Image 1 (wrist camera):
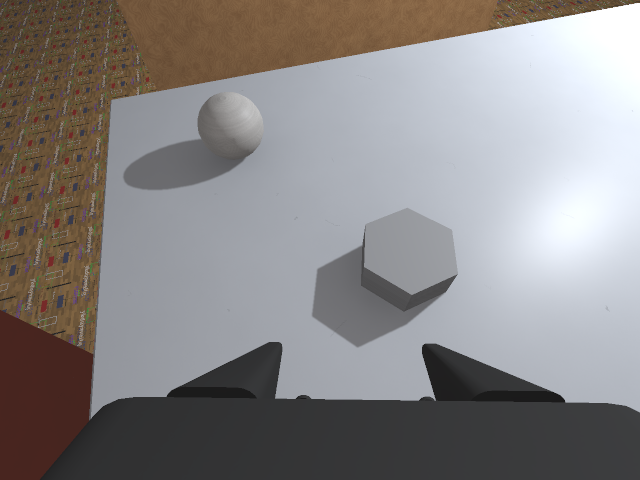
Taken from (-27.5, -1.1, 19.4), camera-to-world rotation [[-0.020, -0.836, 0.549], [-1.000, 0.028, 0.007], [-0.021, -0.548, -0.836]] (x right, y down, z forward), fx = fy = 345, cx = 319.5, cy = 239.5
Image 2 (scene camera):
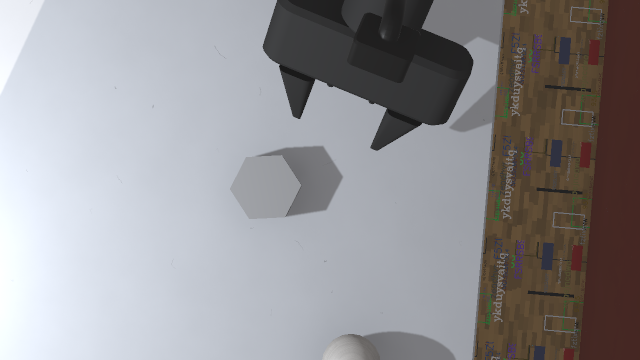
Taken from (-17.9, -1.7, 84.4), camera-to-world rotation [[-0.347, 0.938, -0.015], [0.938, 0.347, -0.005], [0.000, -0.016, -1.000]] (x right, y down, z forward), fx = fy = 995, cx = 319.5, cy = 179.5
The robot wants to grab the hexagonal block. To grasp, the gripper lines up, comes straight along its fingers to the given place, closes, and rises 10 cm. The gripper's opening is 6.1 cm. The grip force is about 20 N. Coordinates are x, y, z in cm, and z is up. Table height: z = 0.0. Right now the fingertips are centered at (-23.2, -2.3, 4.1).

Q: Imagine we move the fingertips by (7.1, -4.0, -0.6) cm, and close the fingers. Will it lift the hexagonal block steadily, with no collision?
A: No.

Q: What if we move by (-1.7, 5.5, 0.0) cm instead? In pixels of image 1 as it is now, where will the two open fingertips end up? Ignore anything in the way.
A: (148, 393) and (295, 395)

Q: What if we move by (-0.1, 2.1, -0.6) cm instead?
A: (236, 355) and (371, 357)

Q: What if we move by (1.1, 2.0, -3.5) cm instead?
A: (252, 346) and (365, 347)

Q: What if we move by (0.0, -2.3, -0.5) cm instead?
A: (333, 349) and (469, 350)

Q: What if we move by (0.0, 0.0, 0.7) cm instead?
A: (280, 343) and (425, 344)

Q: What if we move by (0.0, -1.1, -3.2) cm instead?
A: (311, 365) and (430, 366)

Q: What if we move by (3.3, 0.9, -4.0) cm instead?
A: (276, 310) and (380, 311)
